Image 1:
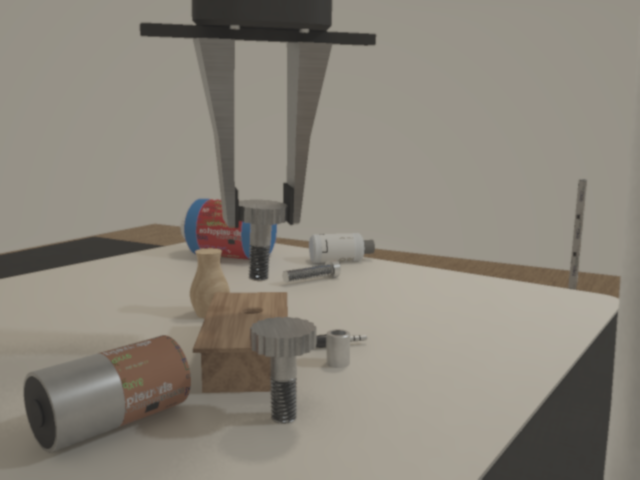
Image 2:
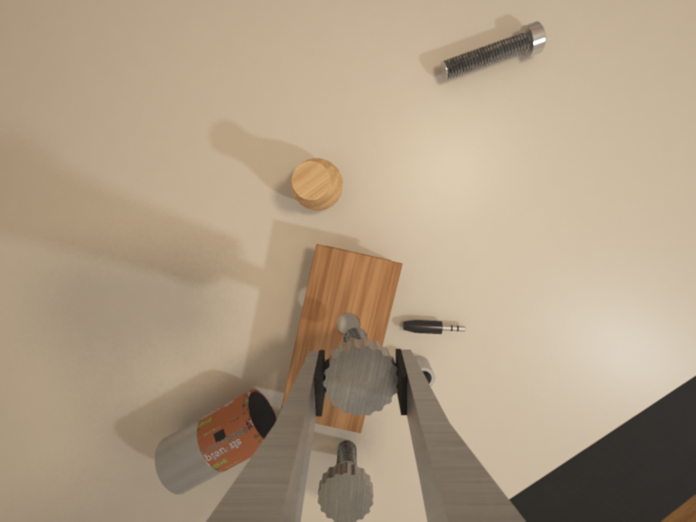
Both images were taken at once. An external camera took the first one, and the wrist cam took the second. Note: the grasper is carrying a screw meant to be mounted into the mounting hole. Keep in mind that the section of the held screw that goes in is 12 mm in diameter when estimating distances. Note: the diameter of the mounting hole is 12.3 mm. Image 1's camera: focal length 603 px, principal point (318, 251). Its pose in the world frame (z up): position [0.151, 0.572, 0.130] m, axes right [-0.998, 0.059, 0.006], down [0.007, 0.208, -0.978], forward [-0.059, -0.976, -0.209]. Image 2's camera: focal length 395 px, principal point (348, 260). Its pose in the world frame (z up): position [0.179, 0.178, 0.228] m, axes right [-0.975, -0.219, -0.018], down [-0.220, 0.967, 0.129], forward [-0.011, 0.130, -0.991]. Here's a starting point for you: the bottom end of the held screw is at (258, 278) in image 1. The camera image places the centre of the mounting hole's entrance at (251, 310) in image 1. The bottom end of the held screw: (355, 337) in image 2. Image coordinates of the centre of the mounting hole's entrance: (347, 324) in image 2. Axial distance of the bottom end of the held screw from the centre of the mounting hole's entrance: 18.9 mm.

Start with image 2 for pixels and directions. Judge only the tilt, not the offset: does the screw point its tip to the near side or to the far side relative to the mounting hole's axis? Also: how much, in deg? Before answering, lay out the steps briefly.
Tip at (355, 337)
30 mm back along its center line: (359, 366)
If it were straight, that would be at (355, 361)
The difference has a component of 4.5 px to the far side
At about 2.34 px/mm, that's 4.5 / 2.34 = 1.9 mm
Its back end leans asin(1.9 / 30) = 4° that way, so its tip points to the near side
Answer: 4° to the near side

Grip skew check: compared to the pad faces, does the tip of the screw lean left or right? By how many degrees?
3° left

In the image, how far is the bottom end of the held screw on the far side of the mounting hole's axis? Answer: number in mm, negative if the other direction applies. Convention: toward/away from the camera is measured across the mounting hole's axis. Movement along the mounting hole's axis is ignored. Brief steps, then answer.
Image 2: tip at (355, 337), mounting hole at (347, 324)
Image 1: tip at (258, 278), mounting hole at (251, 310)
Let g be the gap along the axis, d the offset away from image 2's camera, and s the offset to the right in image 2
s ≈ 4.1 mm
In image 2 it looks 5.9 mm out along the axis: 0.29 g + 0.96 d - 0.03 s = 5.9
In image 1 it looks 18.0 mm out along the axis: 0.95 g - 0.3 d + 0.04 s = 18.0
Solving: g = 18.9 mm, d = 0.5 mm
Answer: 0.5

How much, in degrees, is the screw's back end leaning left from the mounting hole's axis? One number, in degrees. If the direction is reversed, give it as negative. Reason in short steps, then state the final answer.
Tip at (355, 337)
30 mm back along its center line: (359, 366)
If it were straight, that would be at (355, 361)
The difference has a component of 3.9 px right
At about 2.45 px/mm, that's 3.9 / 2.45 = 1.6 mm
Its back end leans asin(1.6 / 30) = 3° that way, so its tip points left
Answer: -3

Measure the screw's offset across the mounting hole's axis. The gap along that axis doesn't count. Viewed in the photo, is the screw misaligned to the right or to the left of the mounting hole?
Right
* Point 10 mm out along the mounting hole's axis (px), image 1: (251, 293)
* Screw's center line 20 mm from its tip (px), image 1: (260, 244)
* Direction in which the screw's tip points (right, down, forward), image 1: [-0.07, 0.96, 0.26]
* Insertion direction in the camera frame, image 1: [-0.01, 0.98, 0.21]
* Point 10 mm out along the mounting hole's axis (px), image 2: (347, 330)
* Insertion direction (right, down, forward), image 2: [0.02, -0.13, 0.99]
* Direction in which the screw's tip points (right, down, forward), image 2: [-0.03, -0.19, 0.98]
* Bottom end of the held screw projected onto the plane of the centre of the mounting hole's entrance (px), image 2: (355, 326)
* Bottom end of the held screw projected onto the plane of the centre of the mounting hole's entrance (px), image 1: (258, 310)

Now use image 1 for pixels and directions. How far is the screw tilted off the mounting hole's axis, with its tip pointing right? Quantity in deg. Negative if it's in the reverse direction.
-4

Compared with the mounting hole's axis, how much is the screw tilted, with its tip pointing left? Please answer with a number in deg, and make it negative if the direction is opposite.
4

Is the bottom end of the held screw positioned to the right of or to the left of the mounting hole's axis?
Right

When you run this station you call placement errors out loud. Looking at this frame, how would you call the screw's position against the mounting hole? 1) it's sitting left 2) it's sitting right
2
